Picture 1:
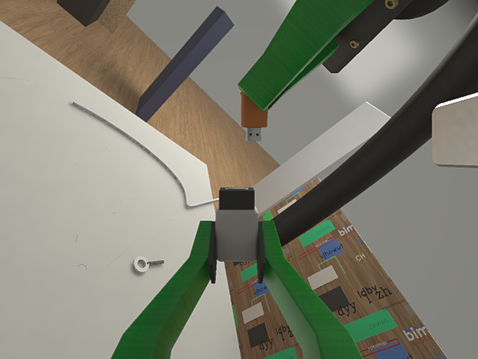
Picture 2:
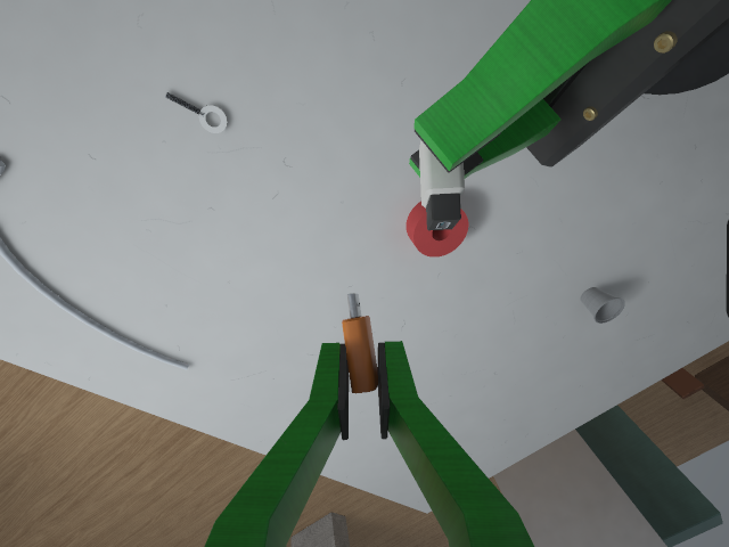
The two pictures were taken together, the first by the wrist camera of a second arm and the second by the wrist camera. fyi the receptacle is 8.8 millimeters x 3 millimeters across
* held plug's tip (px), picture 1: [253, 140]
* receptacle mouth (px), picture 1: [236, 188]
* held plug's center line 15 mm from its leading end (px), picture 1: [254, 111]
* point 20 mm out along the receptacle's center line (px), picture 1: [236, 140]
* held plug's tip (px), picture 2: [352, 293]
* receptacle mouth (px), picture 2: [443, 225]
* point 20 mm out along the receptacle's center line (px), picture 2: [446, 287]
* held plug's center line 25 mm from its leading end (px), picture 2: [365, 380]
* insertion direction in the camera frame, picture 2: [-0.03, -1.00, 0.09]
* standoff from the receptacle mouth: 21.3 mm
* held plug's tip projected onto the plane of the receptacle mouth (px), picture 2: [351, 222]
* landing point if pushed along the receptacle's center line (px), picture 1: [253, 180]

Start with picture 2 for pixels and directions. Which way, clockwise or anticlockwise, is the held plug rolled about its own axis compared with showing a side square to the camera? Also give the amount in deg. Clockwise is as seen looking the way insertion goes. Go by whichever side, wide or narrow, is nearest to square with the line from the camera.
anticlockwise, 9°

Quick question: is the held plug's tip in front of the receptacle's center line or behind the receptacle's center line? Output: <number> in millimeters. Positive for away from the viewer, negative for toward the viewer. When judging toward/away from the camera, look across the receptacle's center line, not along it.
-9.9

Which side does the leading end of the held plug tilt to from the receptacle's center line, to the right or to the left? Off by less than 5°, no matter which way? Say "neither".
left

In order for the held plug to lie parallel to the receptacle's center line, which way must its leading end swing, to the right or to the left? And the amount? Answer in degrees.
right, 7°

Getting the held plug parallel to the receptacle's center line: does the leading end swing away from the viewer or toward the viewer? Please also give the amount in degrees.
0°

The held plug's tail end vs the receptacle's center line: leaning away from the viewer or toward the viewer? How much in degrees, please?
0°

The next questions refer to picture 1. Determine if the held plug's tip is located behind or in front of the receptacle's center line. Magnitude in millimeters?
behind, 28.9 mm

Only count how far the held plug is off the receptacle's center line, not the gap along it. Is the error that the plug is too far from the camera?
Yes

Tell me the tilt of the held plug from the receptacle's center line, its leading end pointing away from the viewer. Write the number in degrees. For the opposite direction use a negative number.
7

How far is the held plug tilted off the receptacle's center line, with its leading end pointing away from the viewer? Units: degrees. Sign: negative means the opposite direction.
7
